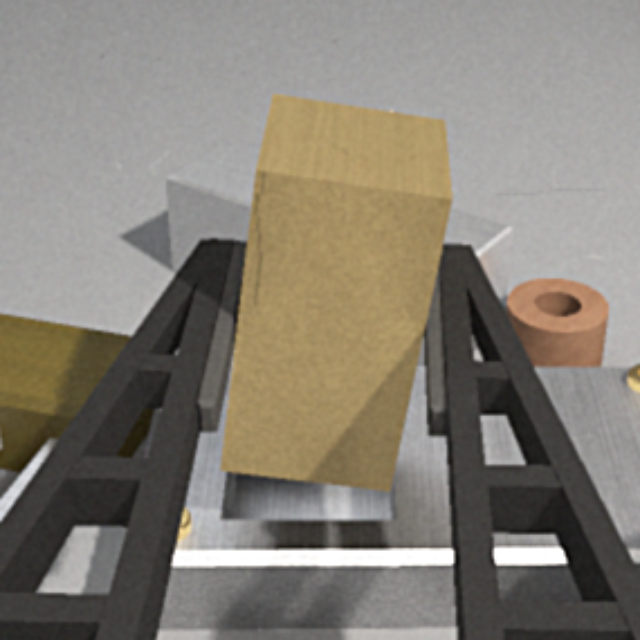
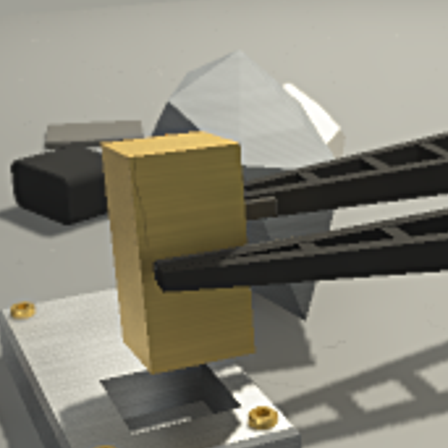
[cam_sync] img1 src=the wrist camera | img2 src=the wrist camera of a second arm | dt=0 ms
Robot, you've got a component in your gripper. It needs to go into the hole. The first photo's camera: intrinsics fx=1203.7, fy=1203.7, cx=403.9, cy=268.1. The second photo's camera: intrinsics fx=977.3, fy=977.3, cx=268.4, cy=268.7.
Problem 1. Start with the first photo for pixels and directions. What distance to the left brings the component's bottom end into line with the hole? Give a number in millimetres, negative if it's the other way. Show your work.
Tip at x=310, y=428, hole at x=310, y=462
Gap along the axis ≈ 9.6 mm
Pushed straight in, it lands at x=311, y=484
Its miss has a component of 0.3 px to the right
Scale that way ≈ 7.32 px/mm
Offset = 0.3 / 7.32 = 0.0 mm
=> 0.0

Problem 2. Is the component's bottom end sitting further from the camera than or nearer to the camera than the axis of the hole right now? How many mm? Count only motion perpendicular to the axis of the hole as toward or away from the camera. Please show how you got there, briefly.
The first photo: tip at x=310, y=428, hole at x=310, y=462
The second photo: tip at x=187, y=347, hole at x=169, y=393
Let g be the gap along the axis, d the offset away from the first photo's camera, and s the offset to the right in the first photo
s ≈ 0.0 mm
In the first photo it looks 4.5 mm out along the axis: 0.77 g + 0.64 d = 4.5
In the second photo it looks 4.2 mm across the axis (right is positive): -0.94 d - 0.34 s = 4.2
Solving: g = 9.6 mm, d = -4.5 mm
=> Nearer, 4.5 mm

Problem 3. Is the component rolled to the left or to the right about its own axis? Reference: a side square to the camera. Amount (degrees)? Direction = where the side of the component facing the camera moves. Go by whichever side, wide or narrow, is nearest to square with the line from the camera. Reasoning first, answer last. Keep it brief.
Across its tip, its midline runs from x=230, y=417 to x=390, y=438
Square to the camera, that would run from x=230, y=415 to x=390, y=440
So it's rolled about 2° to the right
=> Right, 2°

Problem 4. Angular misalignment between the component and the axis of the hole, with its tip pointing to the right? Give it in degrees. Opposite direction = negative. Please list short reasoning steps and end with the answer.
Tip at x=310, y=428
30 mm back along its center line: x=343, y=230
If it were straight, that would be at x=308, y=227
The difference has a component of 34.8 px to the right
At about 8.43 px/mm, that's 34.8 / 8.43 = 4.1 mm
Its top leans asin(4.1 / 30) = 8° that way, so its tip points to the left
=> -8

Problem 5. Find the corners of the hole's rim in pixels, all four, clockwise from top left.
x=234, y=412, x=391, y=412, x=396, y=519, x=219, y=520

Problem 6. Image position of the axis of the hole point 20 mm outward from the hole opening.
x=309, y=343

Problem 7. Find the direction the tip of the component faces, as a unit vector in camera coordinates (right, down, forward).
[-0.17, 0.85, 0.50]

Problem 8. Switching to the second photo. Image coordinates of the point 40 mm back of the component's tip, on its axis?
x=169, y=150

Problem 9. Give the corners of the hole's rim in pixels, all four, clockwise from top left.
x=98, y=380, x=201, y=357, x=243, y=407, x=132, y=434

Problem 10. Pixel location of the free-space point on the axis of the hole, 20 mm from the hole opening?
x=164, y=304

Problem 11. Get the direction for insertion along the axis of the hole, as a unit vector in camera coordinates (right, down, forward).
[0.01, 0.92, 0.39]

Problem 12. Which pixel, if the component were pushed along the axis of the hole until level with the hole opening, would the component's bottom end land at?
x=189, y=388
